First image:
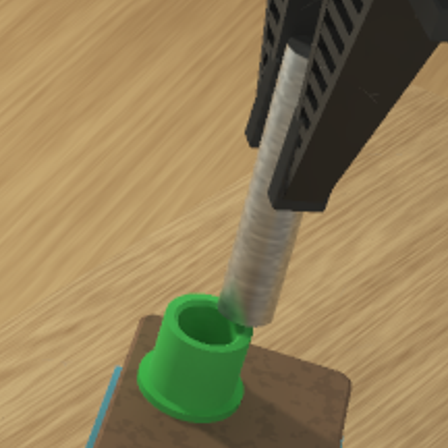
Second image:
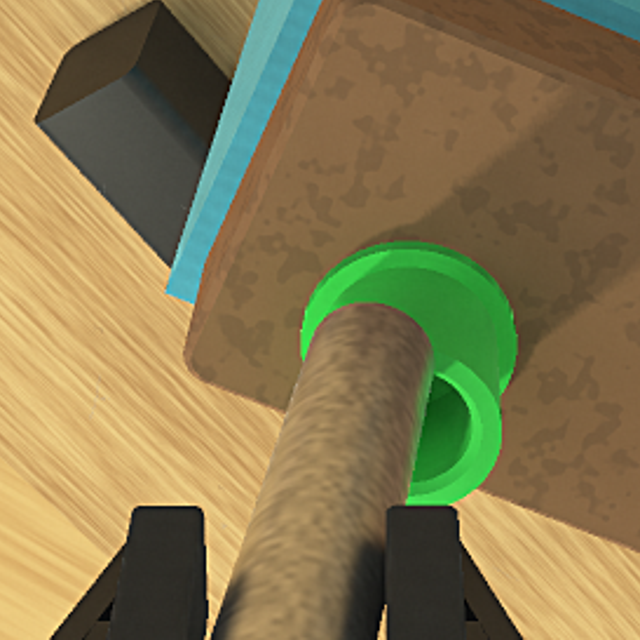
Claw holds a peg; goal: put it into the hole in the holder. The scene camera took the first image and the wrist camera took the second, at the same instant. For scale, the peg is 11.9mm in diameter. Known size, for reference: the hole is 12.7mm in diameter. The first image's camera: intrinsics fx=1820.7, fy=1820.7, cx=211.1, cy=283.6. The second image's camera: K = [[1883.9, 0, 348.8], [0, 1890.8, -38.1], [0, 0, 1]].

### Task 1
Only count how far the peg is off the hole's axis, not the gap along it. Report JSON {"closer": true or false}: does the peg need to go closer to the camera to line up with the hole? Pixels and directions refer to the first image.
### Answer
{"closer": true}

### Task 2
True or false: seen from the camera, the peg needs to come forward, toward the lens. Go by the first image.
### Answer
True

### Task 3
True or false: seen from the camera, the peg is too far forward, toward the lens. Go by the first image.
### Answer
False

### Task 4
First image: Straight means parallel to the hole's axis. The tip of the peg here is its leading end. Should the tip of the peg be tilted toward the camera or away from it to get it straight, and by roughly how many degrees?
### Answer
Away from the camera, 6°

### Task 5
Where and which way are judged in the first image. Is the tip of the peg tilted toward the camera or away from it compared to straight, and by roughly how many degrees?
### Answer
Toward the camera, 6°

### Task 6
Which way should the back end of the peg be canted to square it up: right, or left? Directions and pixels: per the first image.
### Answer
It should be canted right.

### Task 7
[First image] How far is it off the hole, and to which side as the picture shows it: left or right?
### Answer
6.3 mm to the right
